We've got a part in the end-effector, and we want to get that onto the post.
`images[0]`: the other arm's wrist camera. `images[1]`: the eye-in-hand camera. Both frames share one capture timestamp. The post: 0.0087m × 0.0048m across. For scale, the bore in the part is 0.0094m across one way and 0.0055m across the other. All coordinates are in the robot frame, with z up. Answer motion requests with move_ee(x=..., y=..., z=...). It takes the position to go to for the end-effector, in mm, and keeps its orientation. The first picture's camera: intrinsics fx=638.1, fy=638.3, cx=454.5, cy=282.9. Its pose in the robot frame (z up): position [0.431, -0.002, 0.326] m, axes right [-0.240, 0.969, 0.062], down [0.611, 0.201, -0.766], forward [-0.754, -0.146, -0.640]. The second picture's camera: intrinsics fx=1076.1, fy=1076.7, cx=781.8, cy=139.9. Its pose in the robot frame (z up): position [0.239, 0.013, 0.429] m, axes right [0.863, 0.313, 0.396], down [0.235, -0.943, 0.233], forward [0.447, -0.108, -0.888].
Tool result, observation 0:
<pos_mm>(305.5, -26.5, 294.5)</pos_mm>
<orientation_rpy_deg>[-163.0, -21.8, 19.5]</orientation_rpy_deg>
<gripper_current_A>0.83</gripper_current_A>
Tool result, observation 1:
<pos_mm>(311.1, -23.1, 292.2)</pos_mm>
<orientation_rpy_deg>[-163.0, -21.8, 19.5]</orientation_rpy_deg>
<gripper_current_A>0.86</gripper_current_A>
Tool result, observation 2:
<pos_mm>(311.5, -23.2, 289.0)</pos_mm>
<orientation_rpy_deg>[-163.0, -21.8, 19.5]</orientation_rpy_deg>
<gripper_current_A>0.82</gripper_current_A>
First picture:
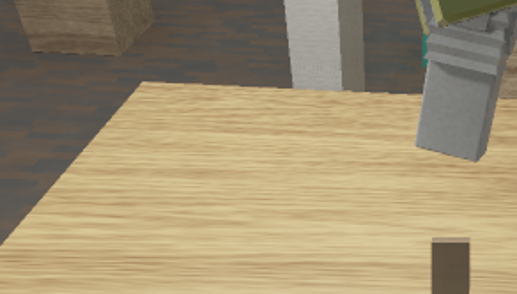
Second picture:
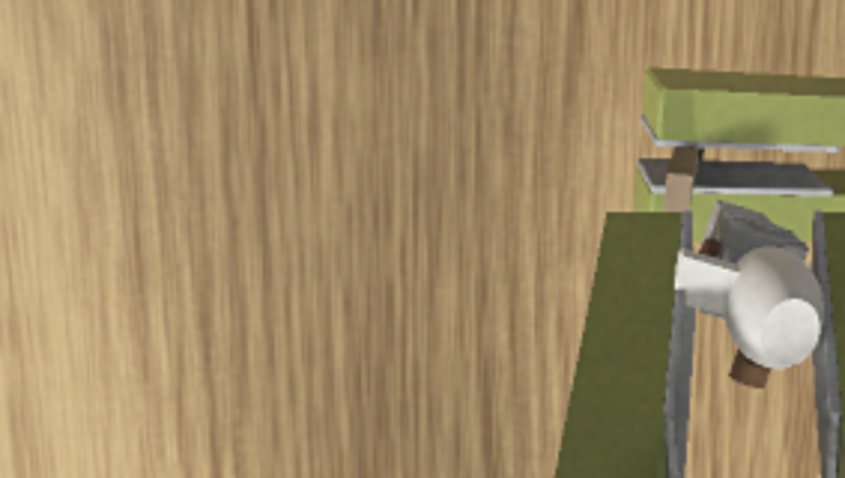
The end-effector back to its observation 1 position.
move_ee(x=311.1, y=-23.1, z=292.2)
